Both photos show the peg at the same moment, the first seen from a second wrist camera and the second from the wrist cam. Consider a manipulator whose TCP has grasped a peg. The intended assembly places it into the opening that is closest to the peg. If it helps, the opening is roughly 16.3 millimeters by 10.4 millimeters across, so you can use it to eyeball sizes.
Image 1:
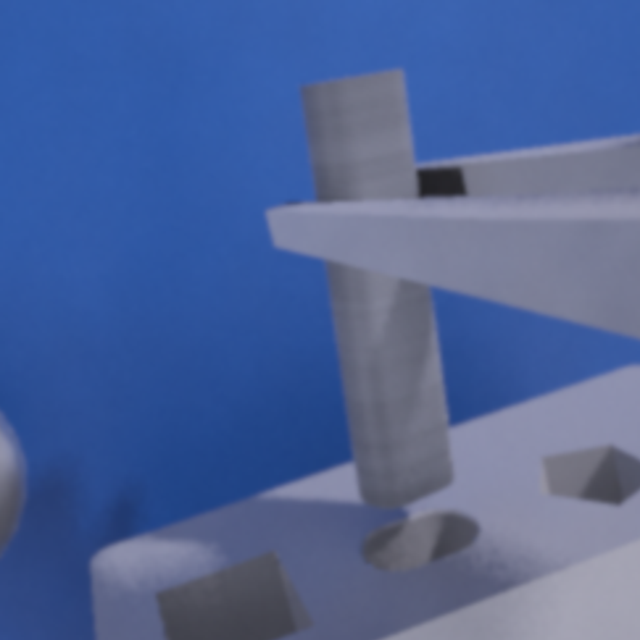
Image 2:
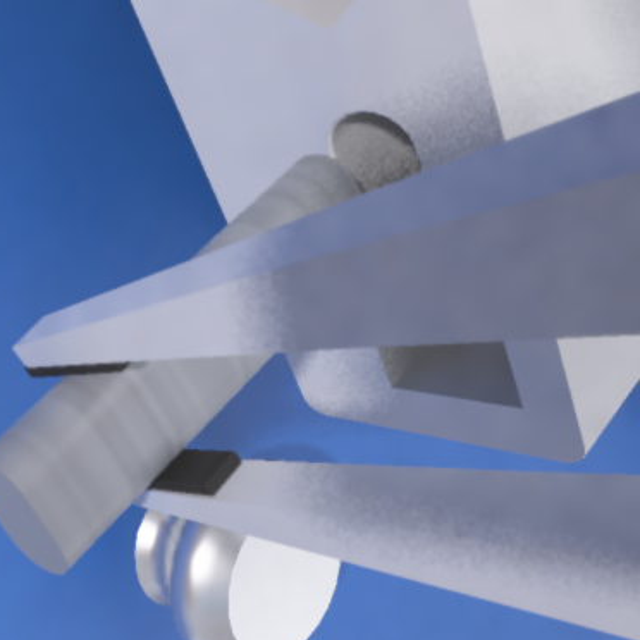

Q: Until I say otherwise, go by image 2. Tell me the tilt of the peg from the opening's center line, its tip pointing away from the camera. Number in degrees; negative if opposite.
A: 5

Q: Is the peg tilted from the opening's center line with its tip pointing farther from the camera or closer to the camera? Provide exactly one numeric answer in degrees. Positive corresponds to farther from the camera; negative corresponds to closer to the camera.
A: 5

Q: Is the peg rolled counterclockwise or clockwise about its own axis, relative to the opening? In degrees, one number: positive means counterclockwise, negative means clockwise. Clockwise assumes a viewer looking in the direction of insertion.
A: 13

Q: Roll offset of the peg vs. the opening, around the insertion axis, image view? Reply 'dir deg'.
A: ccw 13

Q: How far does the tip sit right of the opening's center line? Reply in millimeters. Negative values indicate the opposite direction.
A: -1

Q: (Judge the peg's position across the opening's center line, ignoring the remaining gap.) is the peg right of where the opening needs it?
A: no
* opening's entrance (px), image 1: (418, 538)
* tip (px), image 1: (406, 484)
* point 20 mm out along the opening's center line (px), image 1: (386, 404)
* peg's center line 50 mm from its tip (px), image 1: (358, 130)
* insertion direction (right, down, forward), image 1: [0.25, 0.96, 0.11]
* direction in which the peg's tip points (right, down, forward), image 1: [0.16, 0.98, 0.14]
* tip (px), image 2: (333, 206)
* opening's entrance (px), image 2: (378, 173)
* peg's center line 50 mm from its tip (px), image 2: (63, 473)
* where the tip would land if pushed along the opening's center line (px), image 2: (367, 169)
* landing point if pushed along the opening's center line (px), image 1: (418, 532)

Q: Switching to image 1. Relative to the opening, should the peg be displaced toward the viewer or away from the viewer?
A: Toward the viewer

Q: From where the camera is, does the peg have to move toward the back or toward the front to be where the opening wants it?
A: front
